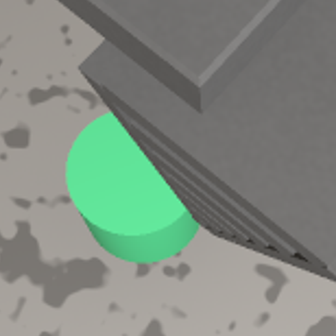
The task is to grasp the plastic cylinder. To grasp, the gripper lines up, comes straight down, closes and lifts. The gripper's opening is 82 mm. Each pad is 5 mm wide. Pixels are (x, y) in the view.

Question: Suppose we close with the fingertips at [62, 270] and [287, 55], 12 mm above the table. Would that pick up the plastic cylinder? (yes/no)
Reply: yes
